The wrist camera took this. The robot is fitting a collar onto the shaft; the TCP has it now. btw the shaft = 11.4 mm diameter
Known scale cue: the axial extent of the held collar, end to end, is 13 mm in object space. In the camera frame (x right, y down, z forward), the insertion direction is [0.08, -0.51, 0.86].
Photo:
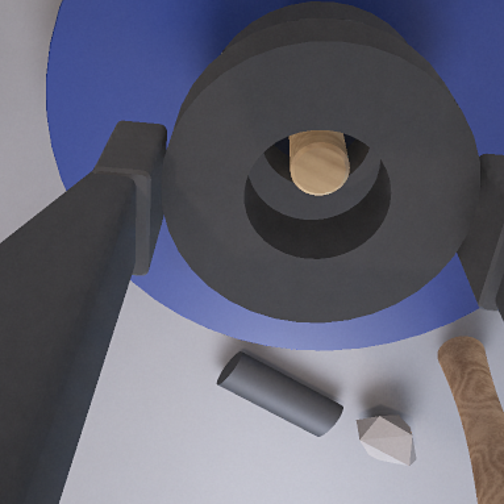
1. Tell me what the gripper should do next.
Shift the collar 6.5 mm away from the camera. Then push it straight on.
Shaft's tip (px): x=320, y=171
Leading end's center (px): x=313, y=162
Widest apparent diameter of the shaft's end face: 51 px
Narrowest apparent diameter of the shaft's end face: 45 px
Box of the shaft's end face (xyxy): [294, 147, 345, 193]
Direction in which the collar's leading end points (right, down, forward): [0.08, -0.51, 0.86]
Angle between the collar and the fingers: 0°
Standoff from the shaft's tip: 9.6 mm
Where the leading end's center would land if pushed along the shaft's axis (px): x=310, y=140
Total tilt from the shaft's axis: 0°
